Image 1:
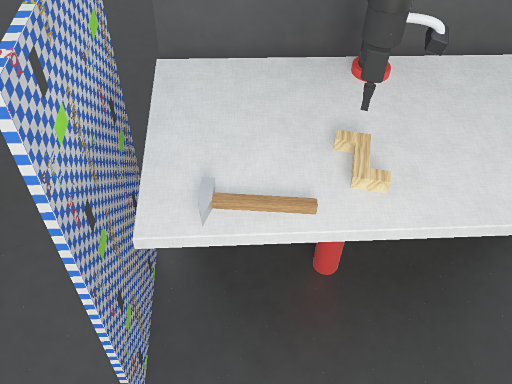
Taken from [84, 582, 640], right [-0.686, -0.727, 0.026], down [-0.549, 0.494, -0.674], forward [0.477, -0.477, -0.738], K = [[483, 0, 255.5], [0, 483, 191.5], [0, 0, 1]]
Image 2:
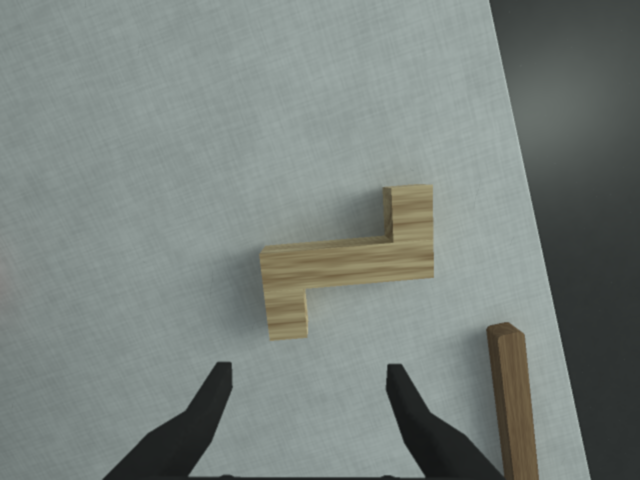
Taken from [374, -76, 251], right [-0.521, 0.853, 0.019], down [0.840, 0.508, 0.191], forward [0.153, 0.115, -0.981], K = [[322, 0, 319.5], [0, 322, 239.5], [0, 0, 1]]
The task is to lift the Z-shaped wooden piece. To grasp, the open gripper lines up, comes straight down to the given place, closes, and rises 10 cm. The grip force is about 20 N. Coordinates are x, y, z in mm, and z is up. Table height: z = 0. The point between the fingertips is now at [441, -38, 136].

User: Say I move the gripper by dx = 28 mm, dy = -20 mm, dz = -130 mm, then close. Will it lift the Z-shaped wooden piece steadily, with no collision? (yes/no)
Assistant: yes
